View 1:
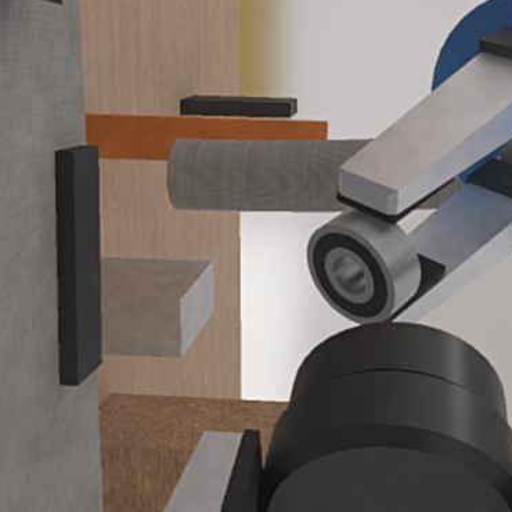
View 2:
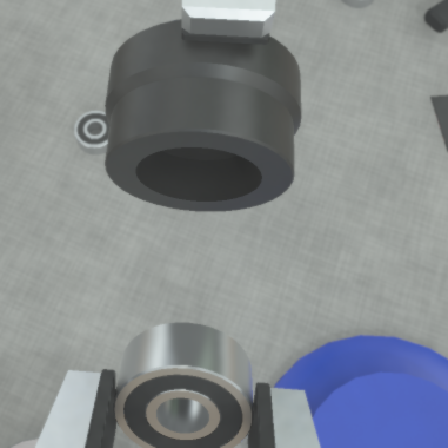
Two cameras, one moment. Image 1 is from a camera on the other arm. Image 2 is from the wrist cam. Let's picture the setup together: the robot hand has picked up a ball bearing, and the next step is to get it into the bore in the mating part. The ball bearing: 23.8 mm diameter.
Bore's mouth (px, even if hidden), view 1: (397, 401)
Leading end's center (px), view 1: (348, 275)
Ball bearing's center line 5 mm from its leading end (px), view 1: (363, 264)
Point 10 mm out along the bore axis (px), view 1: (400, 359)
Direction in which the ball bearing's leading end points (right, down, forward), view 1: [-0.60, 0.37, -0.71]
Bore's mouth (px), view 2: (198, 176)
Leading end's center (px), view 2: (185, 370)
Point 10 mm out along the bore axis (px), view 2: (195, 226)
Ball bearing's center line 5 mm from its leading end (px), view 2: (184, 393)
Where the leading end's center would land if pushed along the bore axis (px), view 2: (196, 200)
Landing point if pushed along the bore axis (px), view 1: (328, 396)
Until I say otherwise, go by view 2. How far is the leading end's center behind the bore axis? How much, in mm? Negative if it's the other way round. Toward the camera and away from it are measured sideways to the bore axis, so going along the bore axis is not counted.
11.8
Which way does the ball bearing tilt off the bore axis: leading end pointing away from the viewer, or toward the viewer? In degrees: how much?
Away, 33°
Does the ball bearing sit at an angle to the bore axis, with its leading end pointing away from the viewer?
Yes
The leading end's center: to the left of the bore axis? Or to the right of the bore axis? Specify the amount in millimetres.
Left, 0.2 mm
